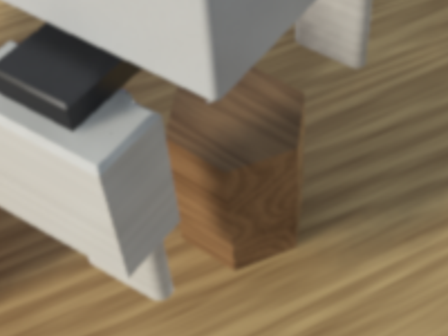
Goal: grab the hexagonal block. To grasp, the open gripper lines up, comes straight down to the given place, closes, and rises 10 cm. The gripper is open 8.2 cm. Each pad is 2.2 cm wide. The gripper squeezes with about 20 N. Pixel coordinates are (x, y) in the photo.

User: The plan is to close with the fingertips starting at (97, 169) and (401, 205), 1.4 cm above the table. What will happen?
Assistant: It's held firmly, and lifts cleanly.
